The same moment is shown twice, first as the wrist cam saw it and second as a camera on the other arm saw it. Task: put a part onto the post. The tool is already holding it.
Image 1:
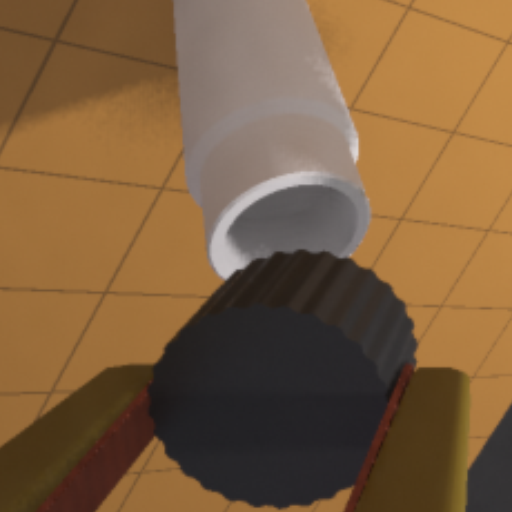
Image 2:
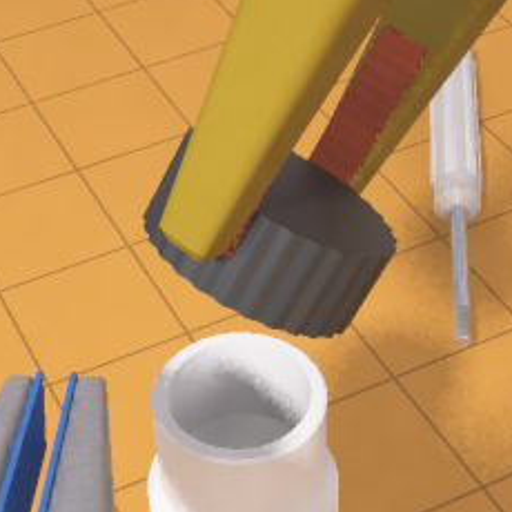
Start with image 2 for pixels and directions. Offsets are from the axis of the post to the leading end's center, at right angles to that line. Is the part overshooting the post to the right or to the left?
right
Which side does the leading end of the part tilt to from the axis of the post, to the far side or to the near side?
near side
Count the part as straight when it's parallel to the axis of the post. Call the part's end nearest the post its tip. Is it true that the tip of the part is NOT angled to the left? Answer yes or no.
no
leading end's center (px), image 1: (311, 344)
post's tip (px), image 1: (293, 234)
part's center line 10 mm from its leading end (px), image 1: (276, 400)
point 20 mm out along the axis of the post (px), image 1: (316, 332)
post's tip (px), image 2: (238, 393)
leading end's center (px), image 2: (247, 267)
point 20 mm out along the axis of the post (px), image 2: (234, 285)
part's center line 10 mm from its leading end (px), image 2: (286, 198)
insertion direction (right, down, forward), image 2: [0.05, 0.69, 0.73]
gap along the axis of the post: 23.0 mm
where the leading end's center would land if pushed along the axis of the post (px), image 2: (252, 392)
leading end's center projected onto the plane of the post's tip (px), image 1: (286, 229)
